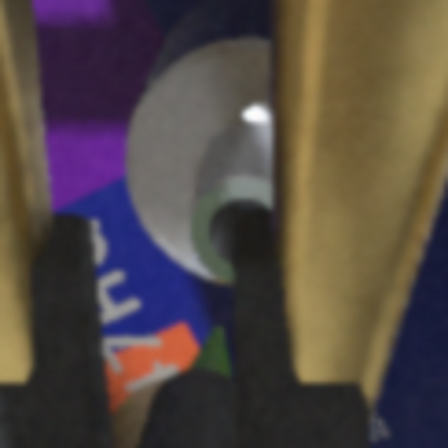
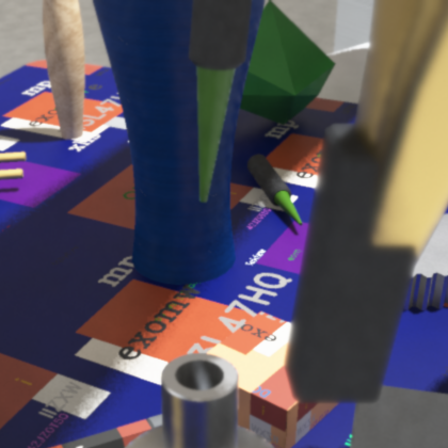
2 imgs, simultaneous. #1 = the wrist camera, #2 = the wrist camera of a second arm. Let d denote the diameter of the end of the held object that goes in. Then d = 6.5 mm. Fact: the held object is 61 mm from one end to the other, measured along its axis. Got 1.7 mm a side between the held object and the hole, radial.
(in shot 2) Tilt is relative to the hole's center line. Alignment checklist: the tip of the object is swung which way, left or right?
left
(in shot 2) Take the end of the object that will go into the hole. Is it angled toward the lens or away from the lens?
Toward the lens
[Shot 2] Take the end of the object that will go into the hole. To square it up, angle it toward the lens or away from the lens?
Away from the lens
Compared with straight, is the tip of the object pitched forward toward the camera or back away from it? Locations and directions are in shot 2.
The tip is pitched forward toward the camera.
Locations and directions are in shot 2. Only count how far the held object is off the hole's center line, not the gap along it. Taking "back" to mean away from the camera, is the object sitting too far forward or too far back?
too far back
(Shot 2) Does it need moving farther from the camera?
No.
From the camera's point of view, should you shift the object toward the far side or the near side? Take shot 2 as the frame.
The near side
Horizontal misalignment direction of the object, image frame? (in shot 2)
right
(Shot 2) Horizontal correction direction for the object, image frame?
left
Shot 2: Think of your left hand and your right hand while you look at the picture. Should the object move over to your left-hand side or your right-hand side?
It should move over to the left-hand side.
